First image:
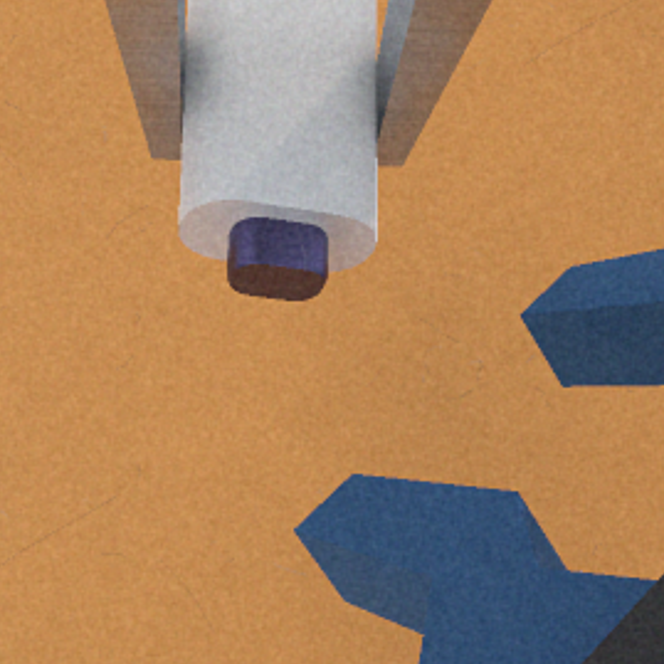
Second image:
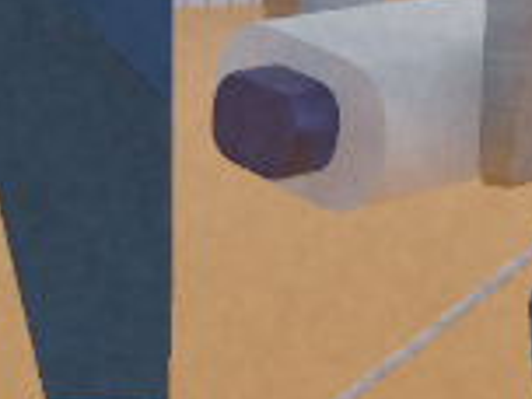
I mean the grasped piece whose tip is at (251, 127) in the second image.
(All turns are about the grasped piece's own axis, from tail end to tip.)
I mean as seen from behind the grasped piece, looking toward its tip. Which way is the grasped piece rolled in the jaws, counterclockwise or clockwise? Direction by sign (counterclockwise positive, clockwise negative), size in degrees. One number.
12
